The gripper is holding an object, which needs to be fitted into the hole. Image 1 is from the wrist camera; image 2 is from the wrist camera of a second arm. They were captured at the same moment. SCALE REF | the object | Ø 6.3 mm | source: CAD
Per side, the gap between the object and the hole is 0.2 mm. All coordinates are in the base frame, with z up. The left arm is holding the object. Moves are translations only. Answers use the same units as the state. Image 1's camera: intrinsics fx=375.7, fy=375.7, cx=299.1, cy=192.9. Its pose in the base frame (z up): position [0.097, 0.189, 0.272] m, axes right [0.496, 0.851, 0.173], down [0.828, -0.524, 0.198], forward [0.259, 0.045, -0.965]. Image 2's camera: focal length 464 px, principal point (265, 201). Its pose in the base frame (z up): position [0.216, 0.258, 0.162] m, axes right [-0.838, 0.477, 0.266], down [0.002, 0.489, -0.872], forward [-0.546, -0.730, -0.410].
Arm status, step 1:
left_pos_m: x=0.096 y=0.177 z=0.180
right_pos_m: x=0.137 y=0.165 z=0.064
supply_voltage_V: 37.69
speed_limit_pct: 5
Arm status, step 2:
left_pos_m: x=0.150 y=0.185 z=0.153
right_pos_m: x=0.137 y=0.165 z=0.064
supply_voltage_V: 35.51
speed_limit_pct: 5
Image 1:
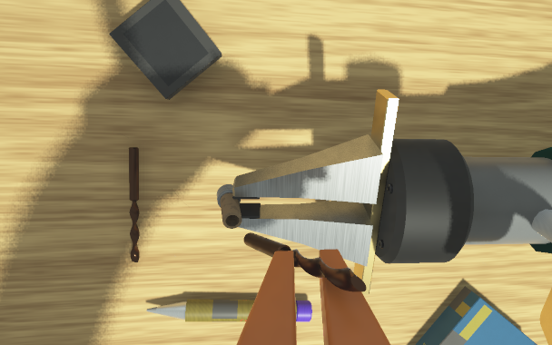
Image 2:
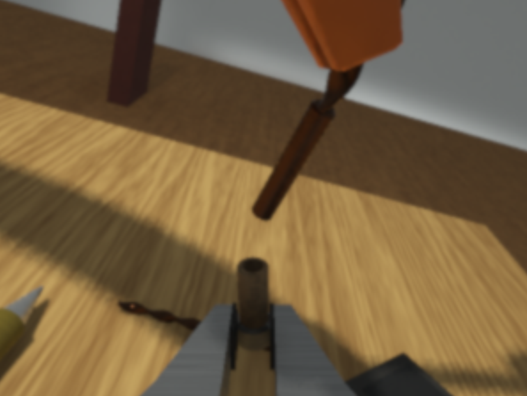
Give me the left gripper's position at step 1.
x=0.096 y=0.177 z=0.180
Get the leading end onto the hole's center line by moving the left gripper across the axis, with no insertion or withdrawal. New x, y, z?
x=0.149 y=0.178 z=0.153
